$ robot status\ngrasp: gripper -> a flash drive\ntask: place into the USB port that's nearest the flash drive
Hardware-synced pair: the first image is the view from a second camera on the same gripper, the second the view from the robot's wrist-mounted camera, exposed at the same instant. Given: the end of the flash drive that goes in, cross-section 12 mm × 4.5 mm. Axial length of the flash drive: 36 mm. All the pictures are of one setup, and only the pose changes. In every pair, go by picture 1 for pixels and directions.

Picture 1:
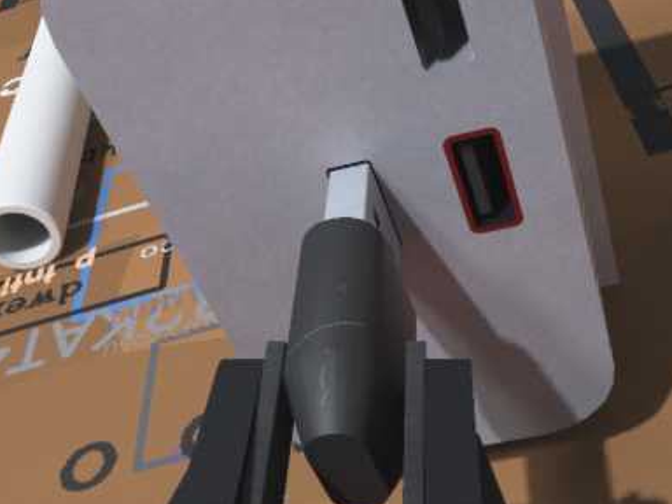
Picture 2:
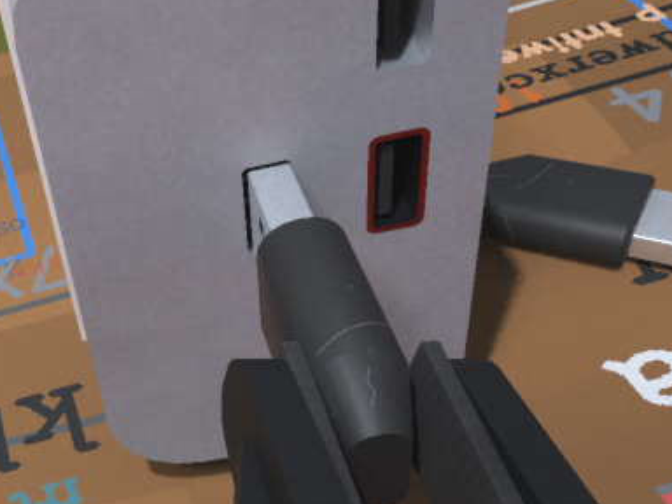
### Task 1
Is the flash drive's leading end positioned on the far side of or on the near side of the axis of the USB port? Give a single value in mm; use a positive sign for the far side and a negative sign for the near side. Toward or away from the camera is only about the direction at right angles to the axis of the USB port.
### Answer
-0.2

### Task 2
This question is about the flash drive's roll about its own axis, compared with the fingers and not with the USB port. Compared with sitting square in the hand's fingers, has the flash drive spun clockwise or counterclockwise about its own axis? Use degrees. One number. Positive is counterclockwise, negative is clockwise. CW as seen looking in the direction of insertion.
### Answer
15
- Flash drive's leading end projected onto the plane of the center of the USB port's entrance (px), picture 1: (366, 207)

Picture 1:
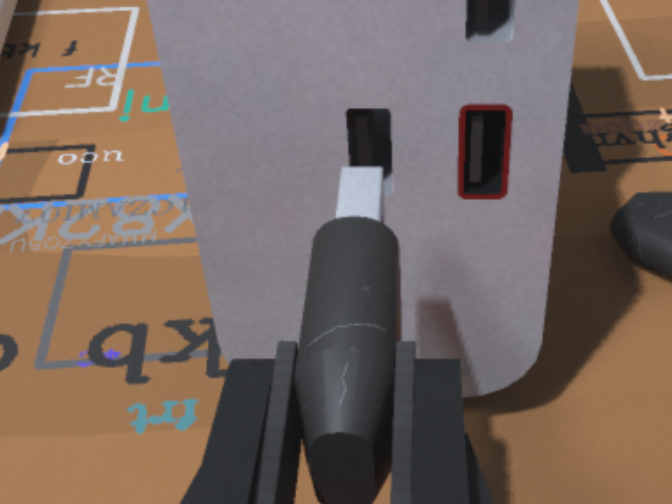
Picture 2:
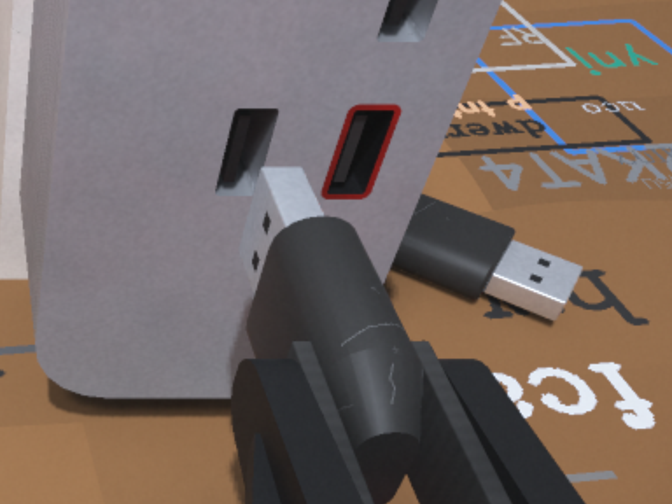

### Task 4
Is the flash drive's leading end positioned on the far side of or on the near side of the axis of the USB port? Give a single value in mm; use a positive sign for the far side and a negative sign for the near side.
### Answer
-0.3

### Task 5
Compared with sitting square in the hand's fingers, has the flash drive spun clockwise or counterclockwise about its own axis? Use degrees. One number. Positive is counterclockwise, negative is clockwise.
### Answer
0
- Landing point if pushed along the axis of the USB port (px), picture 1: (369, 151)

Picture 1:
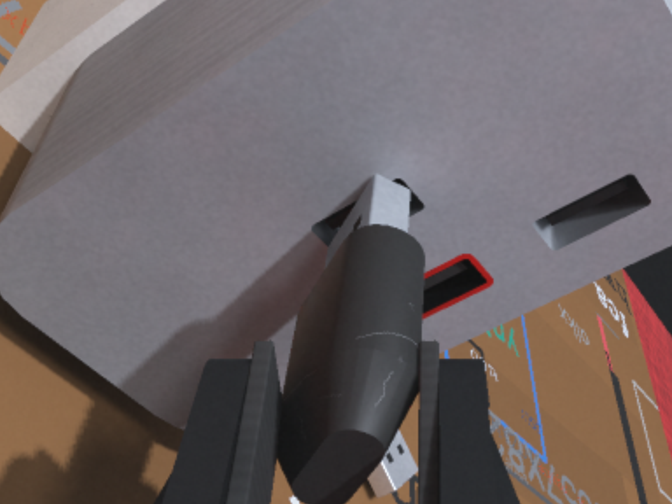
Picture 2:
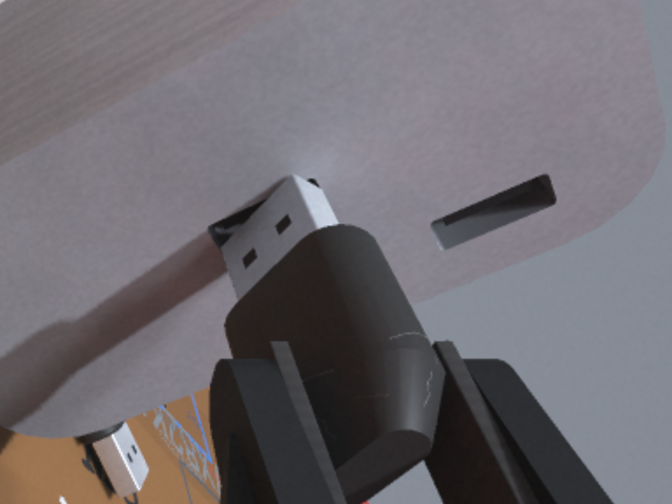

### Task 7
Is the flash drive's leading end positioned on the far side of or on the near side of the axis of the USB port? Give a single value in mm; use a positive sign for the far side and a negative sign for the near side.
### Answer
-0.1

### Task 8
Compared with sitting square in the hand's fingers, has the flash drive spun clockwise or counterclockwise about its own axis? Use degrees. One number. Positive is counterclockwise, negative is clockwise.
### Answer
-30
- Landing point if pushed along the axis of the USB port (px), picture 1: (368, 216)

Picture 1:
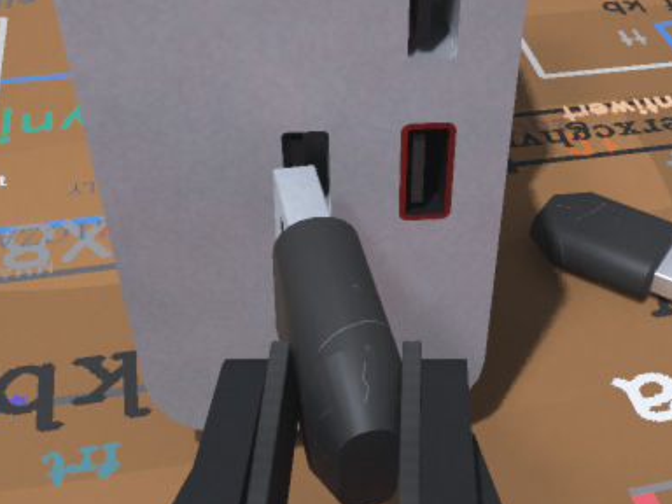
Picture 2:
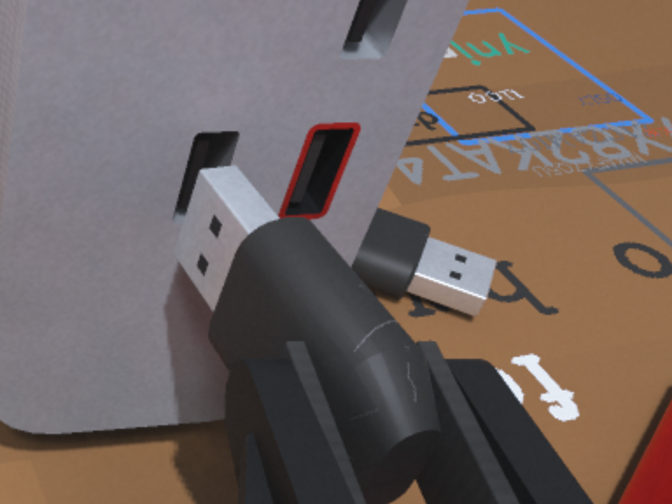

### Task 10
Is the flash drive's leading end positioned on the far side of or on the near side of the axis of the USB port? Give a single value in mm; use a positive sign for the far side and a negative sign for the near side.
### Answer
0.8

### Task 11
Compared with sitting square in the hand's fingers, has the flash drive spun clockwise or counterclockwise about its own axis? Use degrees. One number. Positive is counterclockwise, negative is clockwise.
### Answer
-4
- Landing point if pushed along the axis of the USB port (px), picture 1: (293, 184)
